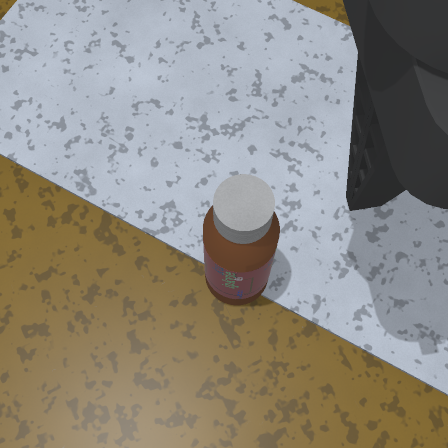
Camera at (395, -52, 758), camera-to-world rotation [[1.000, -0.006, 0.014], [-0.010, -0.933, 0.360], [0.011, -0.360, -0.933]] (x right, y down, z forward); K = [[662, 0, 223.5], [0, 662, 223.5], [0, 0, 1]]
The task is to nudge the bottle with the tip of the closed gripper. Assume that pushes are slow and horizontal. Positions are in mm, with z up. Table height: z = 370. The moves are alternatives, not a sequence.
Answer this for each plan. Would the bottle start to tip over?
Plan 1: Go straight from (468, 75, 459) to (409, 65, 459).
Yes.
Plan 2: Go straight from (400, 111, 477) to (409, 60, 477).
Yes.
